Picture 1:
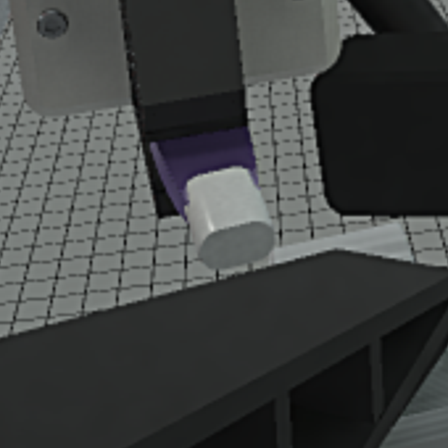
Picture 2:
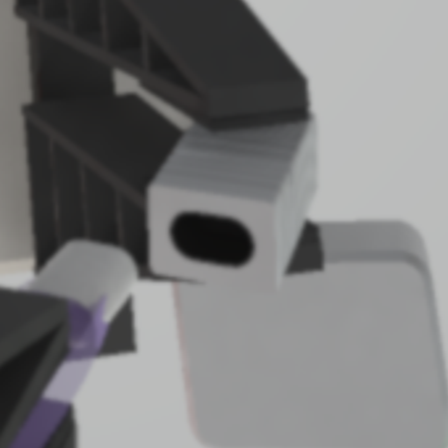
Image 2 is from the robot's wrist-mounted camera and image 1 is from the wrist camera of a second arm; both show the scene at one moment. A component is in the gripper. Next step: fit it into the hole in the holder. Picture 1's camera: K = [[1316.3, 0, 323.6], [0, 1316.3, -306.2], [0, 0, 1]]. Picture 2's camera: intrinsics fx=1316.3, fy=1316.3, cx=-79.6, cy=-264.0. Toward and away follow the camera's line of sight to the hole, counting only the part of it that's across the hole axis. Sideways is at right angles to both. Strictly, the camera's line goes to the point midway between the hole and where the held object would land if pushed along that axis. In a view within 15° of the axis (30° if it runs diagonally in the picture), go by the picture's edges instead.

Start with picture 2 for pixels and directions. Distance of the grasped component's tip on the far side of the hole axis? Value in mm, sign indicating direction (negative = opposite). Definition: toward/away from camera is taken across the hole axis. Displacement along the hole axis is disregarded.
+4.5

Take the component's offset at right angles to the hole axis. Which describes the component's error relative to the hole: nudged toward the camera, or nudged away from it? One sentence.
It's nudged away from the camera.

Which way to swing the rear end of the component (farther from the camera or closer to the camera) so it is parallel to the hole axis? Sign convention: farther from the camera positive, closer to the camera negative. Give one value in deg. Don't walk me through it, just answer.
-3.9

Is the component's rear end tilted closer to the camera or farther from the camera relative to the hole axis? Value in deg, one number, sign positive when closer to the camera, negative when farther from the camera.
-3.9

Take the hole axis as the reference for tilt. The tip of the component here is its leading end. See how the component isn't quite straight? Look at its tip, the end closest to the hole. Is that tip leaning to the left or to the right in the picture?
Right

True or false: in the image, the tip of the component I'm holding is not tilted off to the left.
True

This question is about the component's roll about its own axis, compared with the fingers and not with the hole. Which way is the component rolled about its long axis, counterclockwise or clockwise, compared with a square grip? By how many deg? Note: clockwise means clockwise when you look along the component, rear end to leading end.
0.1 degrees clockwise

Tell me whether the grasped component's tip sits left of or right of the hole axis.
Left

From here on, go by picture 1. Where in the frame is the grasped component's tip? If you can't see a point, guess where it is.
[237, 245]

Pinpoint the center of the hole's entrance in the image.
[341, 280]

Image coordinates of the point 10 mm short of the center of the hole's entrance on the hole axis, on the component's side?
[322, 216]

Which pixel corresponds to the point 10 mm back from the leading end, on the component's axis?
[217, 188]

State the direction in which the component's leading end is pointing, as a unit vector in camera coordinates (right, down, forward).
[0.26, 0.18, -0.95]

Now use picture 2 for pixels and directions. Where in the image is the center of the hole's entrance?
[211, 239]

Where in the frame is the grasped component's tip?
[100, 265]

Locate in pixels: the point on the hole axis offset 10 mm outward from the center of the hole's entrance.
[184, 291]

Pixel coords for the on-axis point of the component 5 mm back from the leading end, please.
[76, 292]

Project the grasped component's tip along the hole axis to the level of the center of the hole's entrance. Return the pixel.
[124, 229]

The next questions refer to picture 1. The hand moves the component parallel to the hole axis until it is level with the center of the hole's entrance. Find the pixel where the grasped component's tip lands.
[246, 295]
